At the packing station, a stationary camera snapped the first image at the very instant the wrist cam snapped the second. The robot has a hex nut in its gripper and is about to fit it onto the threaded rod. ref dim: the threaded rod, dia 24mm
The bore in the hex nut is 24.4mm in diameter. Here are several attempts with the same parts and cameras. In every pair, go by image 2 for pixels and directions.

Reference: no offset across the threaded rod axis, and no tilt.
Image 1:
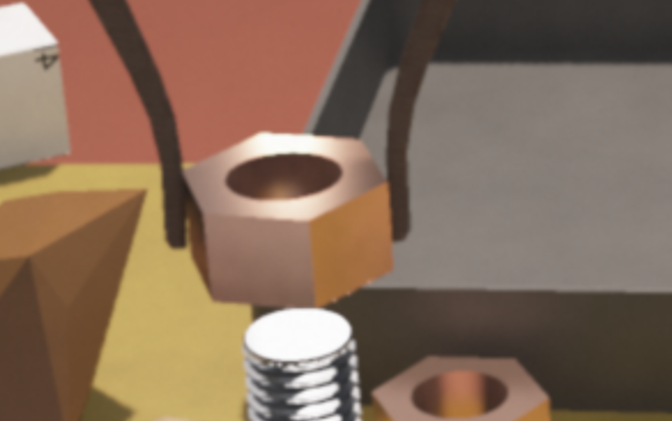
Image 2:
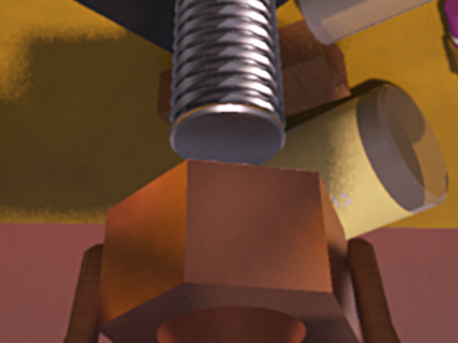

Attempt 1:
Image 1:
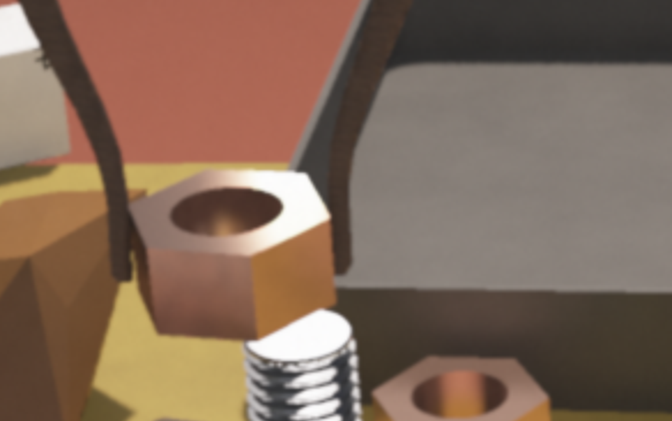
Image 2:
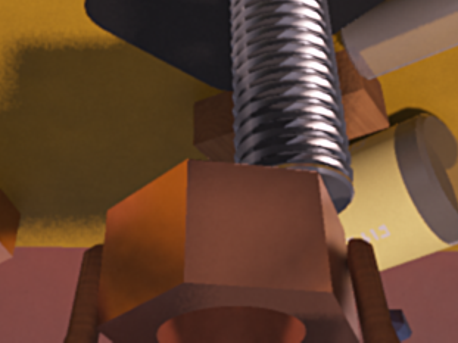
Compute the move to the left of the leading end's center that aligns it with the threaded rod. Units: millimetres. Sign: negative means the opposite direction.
-13
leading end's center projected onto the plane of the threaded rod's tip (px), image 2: (228, 187)
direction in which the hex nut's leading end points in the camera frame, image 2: [-0.03, -0.71, 0.70]
